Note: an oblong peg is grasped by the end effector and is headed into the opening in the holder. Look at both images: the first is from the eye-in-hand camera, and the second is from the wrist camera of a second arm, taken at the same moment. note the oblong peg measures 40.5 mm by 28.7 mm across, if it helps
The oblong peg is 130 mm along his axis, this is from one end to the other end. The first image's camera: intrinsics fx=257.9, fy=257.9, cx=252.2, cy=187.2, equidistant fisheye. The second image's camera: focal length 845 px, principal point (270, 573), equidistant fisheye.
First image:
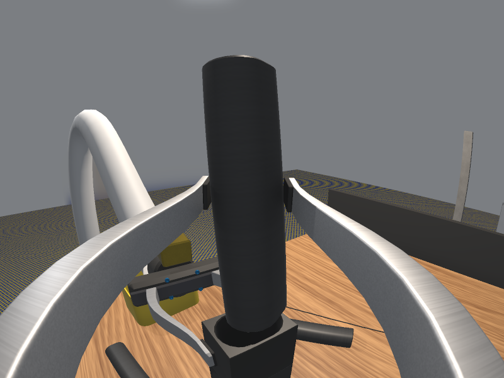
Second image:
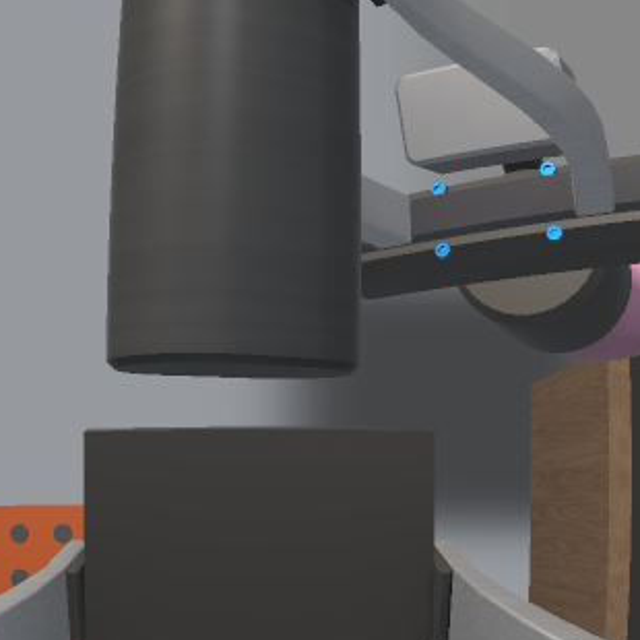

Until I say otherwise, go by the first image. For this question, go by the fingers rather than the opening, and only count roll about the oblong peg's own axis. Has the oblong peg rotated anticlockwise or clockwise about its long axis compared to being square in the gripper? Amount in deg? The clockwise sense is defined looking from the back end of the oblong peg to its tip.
Clockwise, 30°
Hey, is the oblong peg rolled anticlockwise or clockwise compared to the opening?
Anticlockwise
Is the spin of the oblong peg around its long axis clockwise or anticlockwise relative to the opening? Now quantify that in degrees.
Anticlockwise, 27°
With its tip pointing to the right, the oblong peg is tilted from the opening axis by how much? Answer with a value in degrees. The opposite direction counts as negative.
3
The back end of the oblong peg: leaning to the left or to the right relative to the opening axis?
Left
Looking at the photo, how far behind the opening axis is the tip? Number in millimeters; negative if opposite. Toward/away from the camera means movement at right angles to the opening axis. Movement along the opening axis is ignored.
-0.1
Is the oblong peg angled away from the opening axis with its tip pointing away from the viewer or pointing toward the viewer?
Toward
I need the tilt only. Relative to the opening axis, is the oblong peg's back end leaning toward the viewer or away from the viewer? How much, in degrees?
Away, 4°
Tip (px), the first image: (257, 311)
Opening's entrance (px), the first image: (249, 324)
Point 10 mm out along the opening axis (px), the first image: (248, 312)
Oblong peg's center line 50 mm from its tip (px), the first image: (251, 230)
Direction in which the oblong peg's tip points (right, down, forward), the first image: [0.07, 0.98, 0.17]
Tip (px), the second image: (235, 371)
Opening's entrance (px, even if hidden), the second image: (260, 438)
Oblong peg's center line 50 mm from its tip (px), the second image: (240, 76)
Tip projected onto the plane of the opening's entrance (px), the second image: (235, 439)
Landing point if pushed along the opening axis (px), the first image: (257, 324)
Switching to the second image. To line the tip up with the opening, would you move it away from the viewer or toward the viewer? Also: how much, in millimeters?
Toward, 2.8 mm
